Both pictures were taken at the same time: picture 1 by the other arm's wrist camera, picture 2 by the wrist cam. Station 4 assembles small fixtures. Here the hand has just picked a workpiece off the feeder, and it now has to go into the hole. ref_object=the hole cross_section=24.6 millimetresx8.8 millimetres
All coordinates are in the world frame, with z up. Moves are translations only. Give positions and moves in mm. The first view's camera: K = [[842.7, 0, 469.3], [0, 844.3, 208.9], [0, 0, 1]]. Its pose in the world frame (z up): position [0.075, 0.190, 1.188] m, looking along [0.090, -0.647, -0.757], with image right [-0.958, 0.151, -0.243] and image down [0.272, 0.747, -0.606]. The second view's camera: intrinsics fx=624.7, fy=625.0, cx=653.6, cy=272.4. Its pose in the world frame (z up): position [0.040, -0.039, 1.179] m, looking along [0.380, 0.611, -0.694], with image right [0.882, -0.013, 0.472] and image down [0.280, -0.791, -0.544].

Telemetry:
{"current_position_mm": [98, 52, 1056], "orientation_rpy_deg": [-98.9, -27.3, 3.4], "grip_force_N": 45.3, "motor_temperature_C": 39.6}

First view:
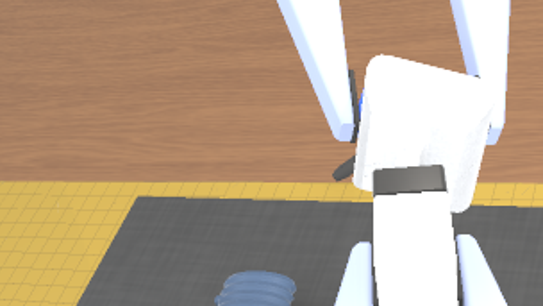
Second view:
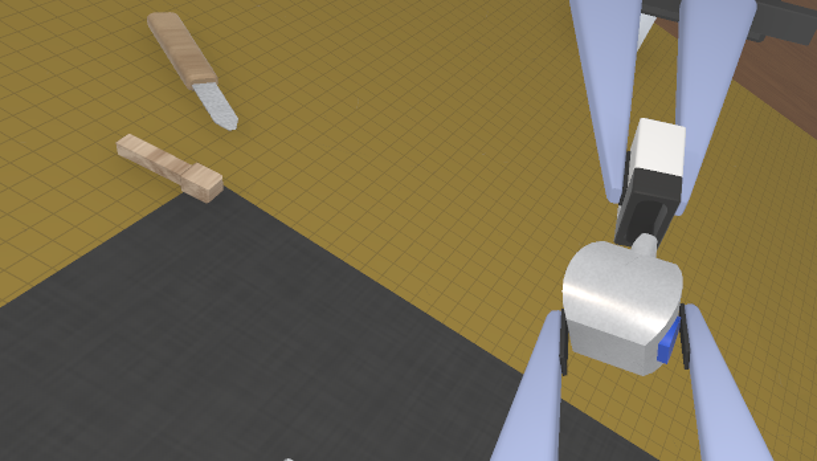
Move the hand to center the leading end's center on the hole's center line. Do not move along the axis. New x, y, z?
[98, 53, 1053]
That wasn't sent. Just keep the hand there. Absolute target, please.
[98, 52, 1056]
